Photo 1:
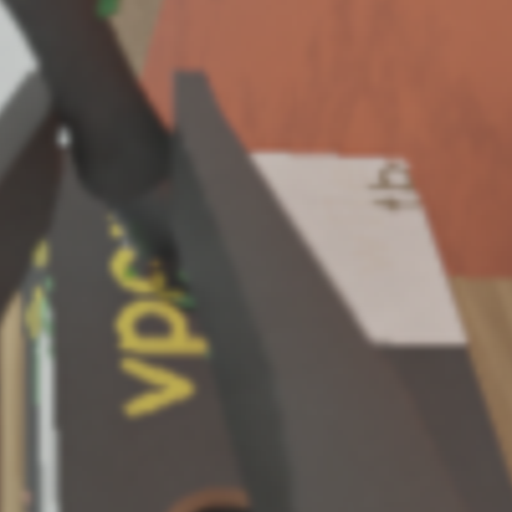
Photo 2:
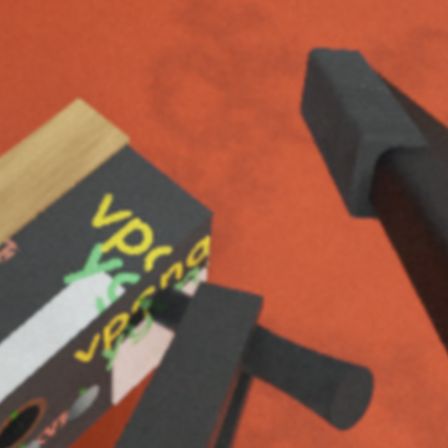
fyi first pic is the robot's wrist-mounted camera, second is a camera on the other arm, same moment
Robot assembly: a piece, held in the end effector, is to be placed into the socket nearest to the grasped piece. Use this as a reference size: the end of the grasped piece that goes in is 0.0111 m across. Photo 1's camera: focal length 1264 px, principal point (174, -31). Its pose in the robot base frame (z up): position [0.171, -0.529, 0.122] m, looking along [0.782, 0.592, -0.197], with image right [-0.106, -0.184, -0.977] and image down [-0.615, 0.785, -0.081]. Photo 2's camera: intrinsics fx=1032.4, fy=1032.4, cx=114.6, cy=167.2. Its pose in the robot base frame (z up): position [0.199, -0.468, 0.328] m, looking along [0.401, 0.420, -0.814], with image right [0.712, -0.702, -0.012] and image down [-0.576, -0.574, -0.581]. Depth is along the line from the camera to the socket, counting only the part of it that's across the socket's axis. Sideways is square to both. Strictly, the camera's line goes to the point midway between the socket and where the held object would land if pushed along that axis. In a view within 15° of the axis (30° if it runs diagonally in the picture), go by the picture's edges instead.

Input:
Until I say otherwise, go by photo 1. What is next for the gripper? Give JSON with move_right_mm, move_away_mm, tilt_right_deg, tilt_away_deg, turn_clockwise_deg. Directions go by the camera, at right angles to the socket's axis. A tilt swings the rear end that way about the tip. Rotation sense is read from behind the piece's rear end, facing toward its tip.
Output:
{"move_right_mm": 6.2, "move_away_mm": -3.3, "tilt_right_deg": 26, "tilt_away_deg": 8, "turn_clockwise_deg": 0}
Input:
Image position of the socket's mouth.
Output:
(190, 277)
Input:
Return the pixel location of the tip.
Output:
(160, 234)
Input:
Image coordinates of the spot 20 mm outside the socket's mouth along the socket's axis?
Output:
(217, 187)
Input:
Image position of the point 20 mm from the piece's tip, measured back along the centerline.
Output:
(121, 147)
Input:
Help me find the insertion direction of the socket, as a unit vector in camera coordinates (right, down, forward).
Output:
[-0.18, 0.78, 0.59]
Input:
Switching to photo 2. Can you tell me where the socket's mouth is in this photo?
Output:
(140, 316)
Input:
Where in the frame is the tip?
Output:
(164, 304)
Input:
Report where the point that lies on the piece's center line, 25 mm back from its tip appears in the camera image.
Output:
(231, 338)
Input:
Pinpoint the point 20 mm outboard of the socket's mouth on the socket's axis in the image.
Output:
(195, 365)
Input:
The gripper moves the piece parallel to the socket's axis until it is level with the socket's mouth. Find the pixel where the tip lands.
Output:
(154, 296)
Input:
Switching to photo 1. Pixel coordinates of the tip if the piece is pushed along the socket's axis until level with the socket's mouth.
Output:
(156, 249)
